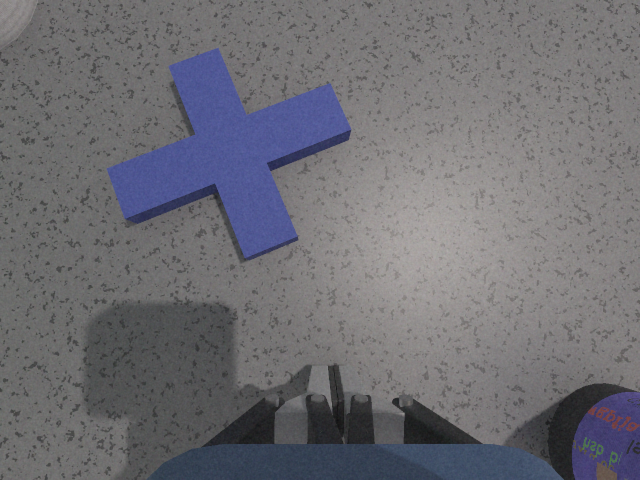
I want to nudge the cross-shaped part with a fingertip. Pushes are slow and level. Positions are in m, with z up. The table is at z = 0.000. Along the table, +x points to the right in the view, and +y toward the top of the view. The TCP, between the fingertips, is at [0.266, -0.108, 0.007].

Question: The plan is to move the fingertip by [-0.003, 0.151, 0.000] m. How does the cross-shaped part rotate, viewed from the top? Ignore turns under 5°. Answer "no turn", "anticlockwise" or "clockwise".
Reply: anticlockwise
